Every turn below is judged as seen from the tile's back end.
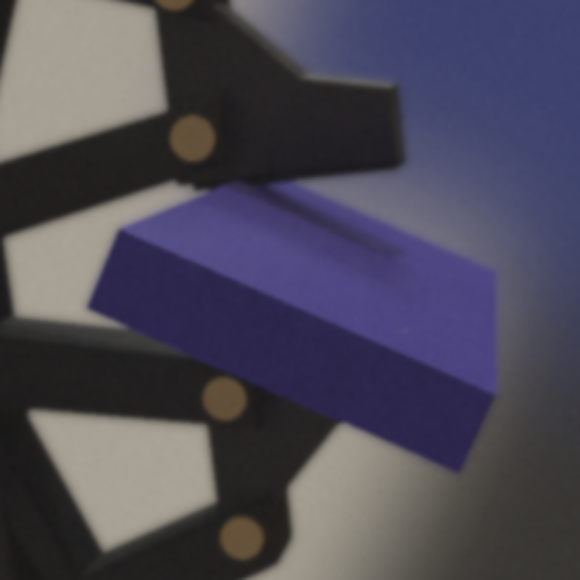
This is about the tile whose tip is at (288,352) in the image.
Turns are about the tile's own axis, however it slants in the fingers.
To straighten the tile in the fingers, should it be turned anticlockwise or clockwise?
clockwise

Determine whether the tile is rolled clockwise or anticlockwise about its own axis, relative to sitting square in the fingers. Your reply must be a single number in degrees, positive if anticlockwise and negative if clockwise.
29.7
